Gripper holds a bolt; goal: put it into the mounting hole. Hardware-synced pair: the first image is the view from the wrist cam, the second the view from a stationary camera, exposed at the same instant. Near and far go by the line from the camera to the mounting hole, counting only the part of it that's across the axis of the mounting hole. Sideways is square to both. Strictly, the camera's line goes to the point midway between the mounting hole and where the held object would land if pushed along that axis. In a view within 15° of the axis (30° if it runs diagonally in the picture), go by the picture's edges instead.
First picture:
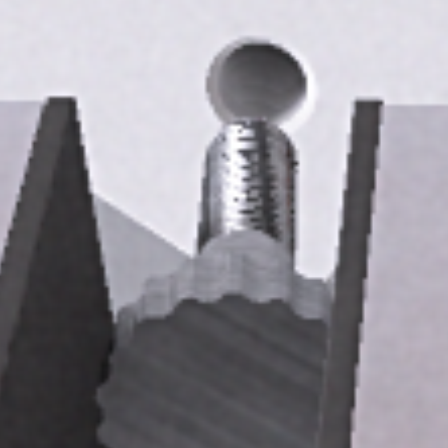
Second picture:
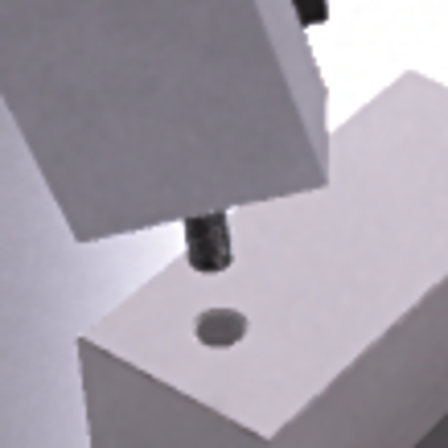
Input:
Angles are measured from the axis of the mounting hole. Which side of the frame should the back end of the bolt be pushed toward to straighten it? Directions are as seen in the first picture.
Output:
Left

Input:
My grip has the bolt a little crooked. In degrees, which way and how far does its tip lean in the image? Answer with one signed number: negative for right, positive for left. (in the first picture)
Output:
5.4°

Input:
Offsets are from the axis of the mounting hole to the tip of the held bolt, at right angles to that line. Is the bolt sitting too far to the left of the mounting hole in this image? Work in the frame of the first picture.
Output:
No

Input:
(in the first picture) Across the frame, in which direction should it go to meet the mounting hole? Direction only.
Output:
left
